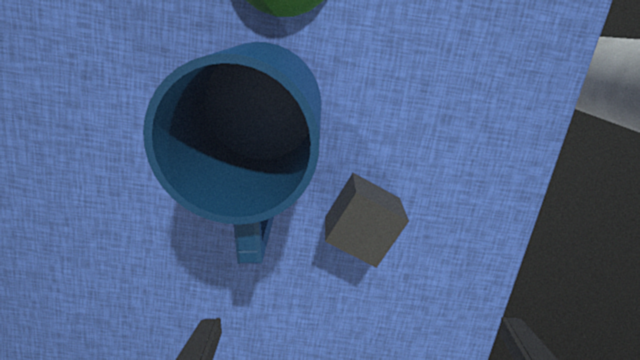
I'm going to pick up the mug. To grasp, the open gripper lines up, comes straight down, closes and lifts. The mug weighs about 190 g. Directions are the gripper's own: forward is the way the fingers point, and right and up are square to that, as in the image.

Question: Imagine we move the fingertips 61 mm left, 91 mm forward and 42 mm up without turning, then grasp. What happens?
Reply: A finger hits the mug on the way in.

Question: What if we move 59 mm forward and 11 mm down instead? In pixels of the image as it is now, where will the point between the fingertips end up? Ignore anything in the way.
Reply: (350, 260)
